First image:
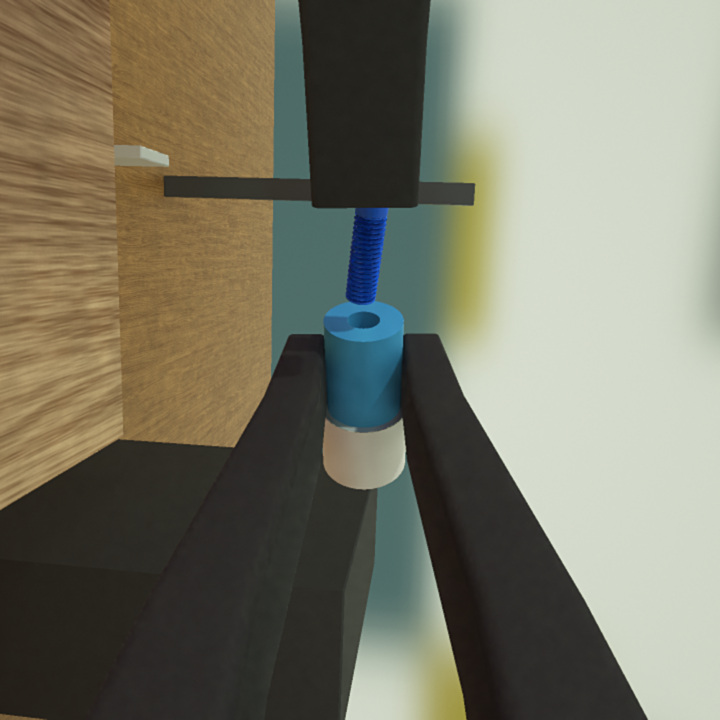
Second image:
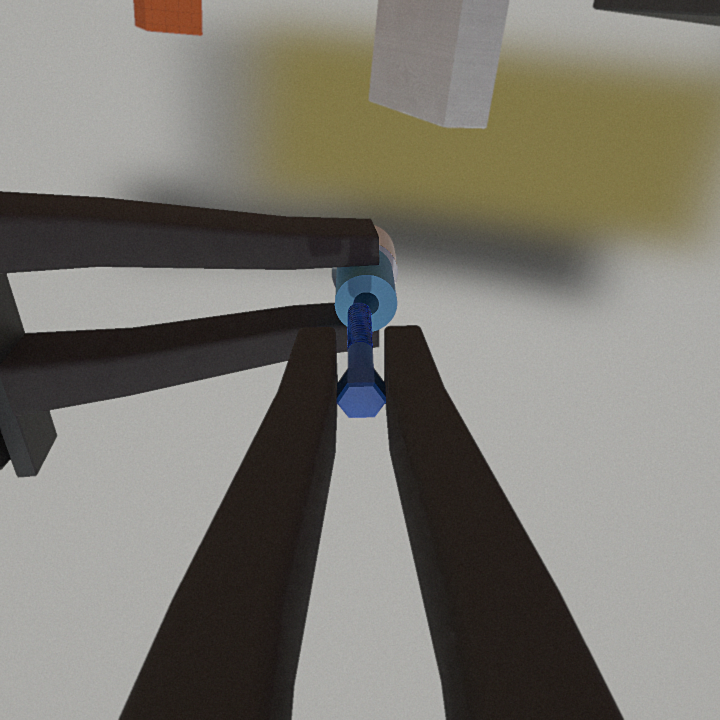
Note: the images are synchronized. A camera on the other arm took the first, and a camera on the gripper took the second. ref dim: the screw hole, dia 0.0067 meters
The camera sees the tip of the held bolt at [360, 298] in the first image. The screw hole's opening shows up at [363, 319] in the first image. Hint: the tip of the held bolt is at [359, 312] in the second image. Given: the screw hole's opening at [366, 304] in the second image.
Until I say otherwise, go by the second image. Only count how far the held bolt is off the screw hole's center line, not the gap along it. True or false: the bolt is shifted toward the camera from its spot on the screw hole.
True
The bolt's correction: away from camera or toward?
Away from the camera.
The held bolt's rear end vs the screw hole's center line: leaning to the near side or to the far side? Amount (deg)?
Far side, 7°
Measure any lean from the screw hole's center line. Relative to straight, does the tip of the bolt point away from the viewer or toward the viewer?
toward
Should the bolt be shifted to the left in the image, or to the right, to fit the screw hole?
It should be shifted to the right.
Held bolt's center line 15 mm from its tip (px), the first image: [369, 225]
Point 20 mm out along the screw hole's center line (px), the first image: [363, 225]
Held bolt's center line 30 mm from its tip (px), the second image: [361, 387]
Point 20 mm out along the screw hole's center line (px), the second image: [367, 340]
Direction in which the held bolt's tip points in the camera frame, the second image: [-0.01, -0.59, 0.81]
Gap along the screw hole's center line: 6 mm
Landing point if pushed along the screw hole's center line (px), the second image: [359, 302]
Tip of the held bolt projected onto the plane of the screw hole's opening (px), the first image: [360, 324]
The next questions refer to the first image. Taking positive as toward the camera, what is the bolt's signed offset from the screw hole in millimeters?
+2 mm
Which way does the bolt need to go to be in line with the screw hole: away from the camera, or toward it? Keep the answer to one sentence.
It needs to go away from the camera.
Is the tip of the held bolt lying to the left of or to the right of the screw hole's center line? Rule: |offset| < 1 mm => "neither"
neither
